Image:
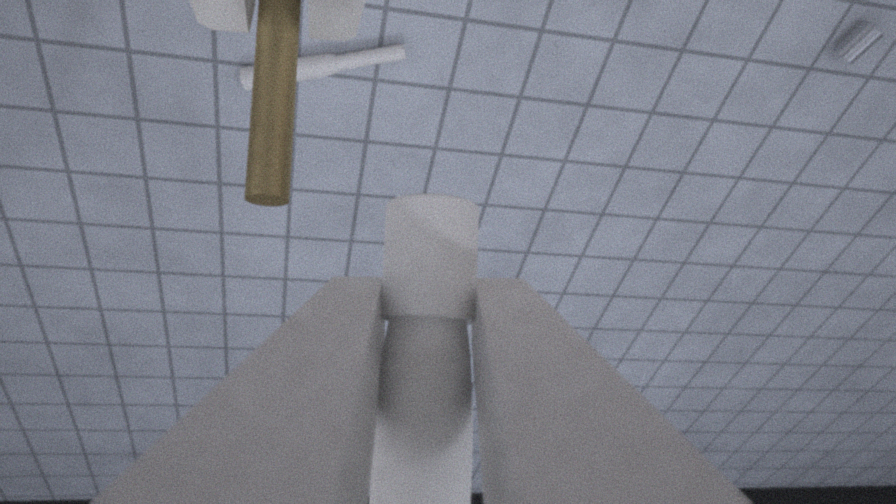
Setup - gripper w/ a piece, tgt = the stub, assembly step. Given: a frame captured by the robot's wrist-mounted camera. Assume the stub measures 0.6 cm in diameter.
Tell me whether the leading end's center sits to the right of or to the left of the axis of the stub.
Right

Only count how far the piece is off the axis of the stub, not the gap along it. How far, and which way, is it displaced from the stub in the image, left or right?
23 mm right

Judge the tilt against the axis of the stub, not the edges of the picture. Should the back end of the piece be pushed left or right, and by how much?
Right, 2°

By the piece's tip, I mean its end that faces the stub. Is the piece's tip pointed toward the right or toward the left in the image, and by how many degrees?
Toward the right, 2°

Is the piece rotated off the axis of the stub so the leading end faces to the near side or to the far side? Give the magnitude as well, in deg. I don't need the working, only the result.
1° to the near side

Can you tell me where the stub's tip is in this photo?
[266, 200]

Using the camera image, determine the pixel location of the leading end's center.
[432, 205]

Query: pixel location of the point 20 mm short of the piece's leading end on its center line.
[426, 352]

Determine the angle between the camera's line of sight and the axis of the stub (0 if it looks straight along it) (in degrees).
74

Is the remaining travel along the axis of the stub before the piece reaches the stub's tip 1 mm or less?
Yes

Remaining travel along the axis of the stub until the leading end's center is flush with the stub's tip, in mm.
0 mm

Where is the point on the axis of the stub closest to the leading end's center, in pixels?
[266, 203]

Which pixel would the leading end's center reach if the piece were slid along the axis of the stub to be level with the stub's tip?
[432, 203]
